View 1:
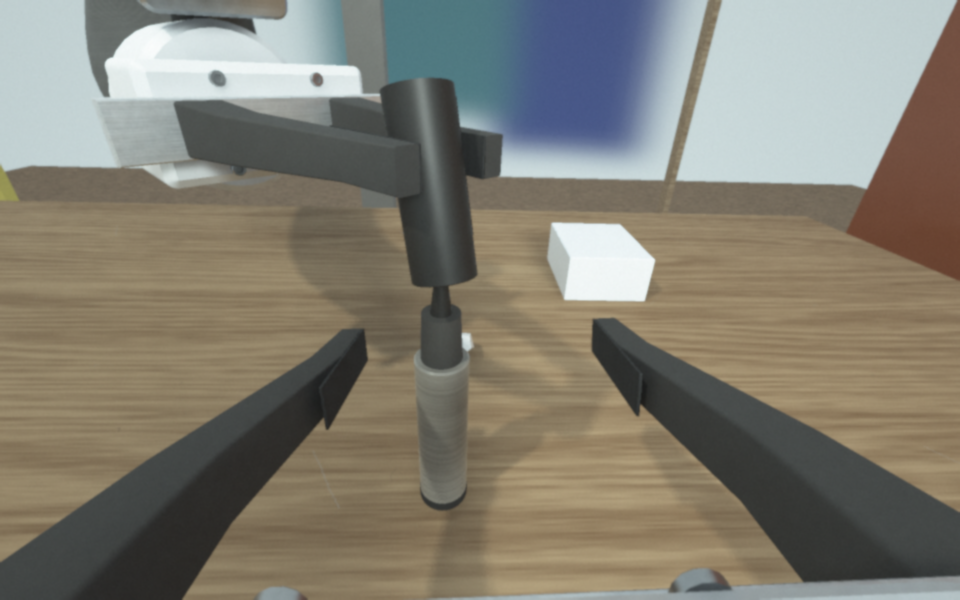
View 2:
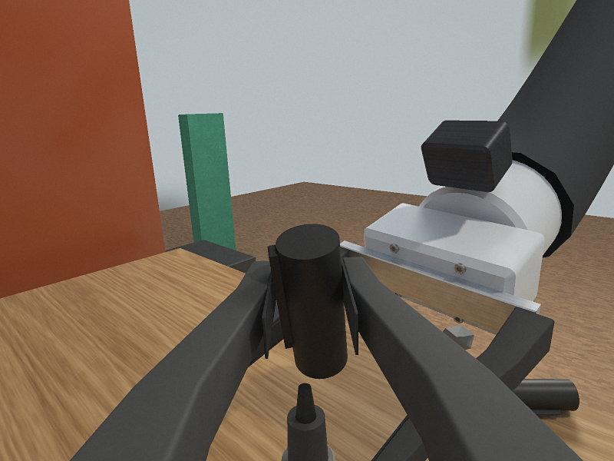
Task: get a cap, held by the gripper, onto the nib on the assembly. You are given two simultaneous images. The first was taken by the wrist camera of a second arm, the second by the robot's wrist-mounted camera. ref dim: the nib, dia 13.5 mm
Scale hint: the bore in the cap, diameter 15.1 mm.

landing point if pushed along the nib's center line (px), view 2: (321, 370)
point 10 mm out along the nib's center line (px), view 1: (440, 247)
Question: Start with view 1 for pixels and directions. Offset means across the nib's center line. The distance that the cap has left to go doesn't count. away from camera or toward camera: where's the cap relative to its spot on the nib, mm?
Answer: toward camera, 10 mm
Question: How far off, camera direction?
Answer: 10 mm too close to the camera.
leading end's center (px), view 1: (444, 278)
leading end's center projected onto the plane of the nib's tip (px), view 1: (445, 296)
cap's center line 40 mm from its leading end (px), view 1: (421, 115)
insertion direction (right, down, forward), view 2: [0.04, 0.96, 0.28]
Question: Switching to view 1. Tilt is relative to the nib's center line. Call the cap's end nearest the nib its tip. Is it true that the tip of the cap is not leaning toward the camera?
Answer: No
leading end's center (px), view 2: (321, 357)
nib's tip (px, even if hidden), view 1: (440, 279)
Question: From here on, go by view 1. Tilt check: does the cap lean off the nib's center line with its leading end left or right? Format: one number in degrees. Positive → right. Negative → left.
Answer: +7.5
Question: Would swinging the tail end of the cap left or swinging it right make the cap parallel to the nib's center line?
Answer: right
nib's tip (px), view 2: (304, 387)
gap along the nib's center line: 5 mm
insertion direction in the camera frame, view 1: [-0.03, 0.88, 0.48]
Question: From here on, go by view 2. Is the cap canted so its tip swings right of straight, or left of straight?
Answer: Right
